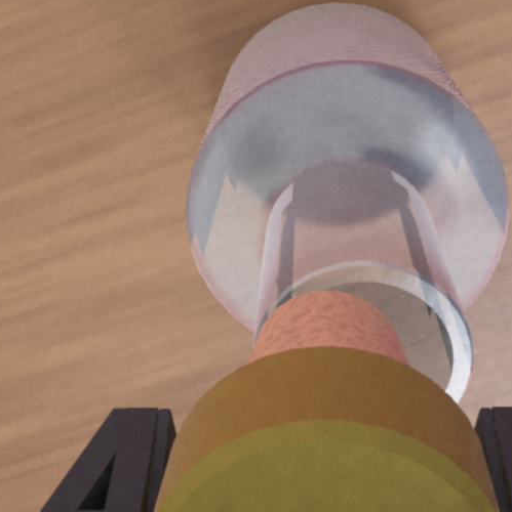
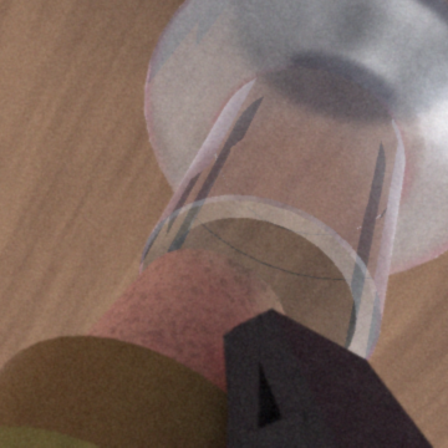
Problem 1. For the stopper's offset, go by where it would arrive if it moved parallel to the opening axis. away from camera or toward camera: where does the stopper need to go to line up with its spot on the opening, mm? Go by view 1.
away from camera, 2 mm
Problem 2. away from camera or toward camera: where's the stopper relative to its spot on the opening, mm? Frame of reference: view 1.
toward camera, 2 mm
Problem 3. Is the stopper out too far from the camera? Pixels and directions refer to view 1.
No
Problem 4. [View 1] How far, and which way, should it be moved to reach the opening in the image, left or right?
4 mm right
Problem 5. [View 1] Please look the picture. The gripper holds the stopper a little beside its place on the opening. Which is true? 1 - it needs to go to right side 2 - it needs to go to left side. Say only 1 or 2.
1
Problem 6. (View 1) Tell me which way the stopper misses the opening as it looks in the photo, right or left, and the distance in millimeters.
Left, 4 millimeters
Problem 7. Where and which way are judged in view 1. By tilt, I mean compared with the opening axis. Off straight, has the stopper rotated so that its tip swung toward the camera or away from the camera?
Away from the camera
